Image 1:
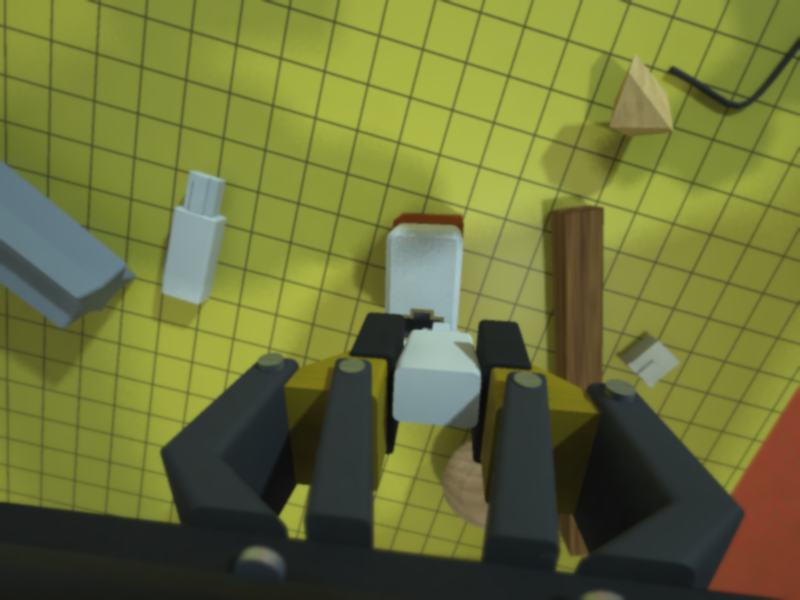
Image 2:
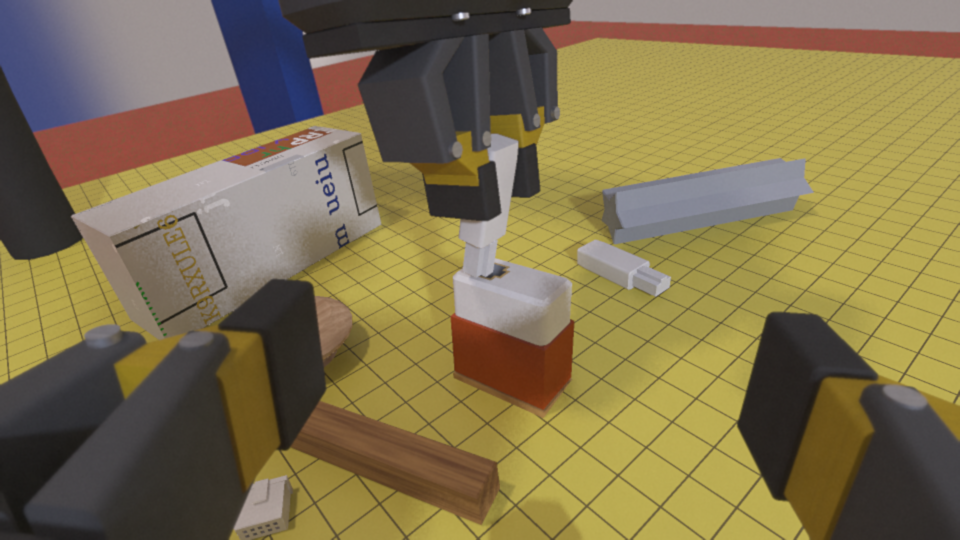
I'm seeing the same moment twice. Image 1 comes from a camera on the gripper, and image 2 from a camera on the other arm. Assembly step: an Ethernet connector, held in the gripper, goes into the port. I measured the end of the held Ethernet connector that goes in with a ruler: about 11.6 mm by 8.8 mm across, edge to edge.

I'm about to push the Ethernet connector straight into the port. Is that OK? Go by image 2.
No. Tilt the Ethernet connector's tail end 8 deg to the left and 6 deg further from the camera, pivoting on its tip. Move the Ethernet connector 5.4 mm to the right and 4.0 mm further from the camera. Then guide it straight in.

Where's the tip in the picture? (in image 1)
(440, 339)

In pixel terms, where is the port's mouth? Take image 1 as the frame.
(421, 329)

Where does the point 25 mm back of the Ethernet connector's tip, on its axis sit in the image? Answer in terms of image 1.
(439, 360)

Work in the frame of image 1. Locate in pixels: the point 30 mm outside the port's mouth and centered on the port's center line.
(413, 370)

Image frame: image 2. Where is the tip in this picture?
(478, 269)

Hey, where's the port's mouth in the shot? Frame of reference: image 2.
(491, 270)

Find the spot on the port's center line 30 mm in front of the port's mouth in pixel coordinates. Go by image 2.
(489, 200)

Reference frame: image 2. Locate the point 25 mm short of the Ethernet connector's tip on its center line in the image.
(485, 213)

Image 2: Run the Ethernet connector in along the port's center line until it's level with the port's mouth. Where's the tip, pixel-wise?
(478, 275)

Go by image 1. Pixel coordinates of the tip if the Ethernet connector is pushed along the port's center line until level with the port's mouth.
(440, 336)
